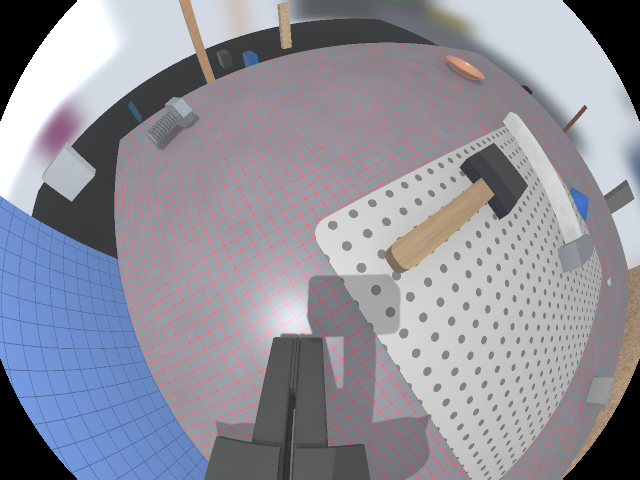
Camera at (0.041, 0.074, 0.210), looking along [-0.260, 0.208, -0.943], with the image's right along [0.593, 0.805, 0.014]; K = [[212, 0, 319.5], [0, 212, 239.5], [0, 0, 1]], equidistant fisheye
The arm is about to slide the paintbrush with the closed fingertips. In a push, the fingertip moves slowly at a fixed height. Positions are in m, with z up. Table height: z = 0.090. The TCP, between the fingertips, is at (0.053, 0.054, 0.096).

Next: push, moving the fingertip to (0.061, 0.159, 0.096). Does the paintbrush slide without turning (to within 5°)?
Yes.

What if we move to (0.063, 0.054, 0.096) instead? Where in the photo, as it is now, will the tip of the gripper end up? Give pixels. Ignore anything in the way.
(310, 365)

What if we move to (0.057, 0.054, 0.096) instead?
(303, 356)

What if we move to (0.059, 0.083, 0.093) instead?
(348, 328)

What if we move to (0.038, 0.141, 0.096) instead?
(402, 236)

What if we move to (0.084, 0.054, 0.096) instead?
(334, 393)

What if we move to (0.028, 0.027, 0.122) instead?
(210, 344)
